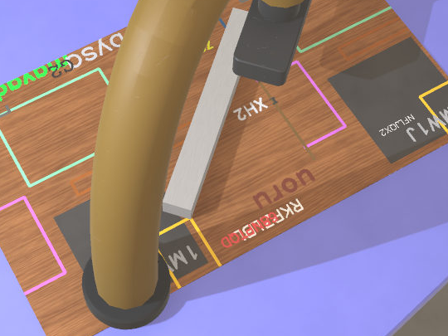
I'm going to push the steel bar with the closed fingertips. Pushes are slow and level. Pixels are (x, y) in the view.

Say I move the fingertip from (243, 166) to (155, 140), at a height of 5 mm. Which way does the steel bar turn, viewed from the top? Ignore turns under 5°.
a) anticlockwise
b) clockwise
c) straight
b
